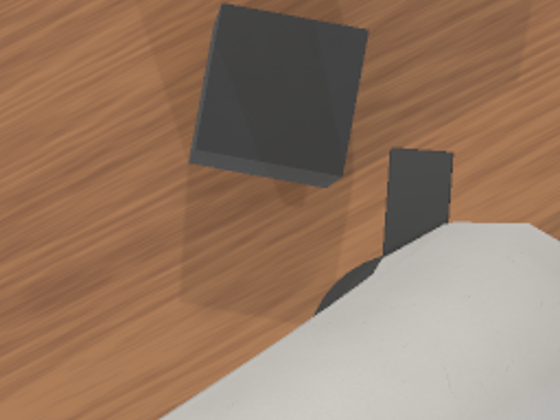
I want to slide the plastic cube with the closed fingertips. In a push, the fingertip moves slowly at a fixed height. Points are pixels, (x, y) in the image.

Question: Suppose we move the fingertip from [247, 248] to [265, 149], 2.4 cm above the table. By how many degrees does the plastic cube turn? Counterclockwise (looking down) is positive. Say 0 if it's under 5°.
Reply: 0

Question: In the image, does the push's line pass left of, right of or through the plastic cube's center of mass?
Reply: Through it

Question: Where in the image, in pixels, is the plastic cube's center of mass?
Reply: [275, 98]

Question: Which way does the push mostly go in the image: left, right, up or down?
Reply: up
